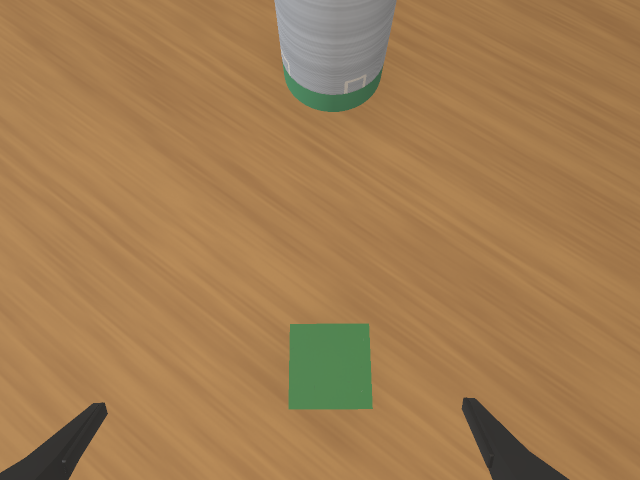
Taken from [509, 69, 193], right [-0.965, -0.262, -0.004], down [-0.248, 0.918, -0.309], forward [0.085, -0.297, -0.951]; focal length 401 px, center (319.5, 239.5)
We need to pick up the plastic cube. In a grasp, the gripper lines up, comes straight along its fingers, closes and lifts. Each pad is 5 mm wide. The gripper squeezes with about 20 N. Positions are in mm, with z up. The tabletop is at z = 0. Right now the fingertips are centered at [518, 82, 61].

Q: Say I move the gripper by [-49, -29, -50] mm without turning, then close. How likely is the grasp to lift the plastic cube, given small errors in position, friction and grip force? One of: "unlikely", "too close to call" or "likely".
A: too close to call

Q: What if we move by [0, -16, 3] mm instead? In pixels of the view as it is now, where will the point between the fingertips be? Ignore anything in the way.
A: [298, 351]
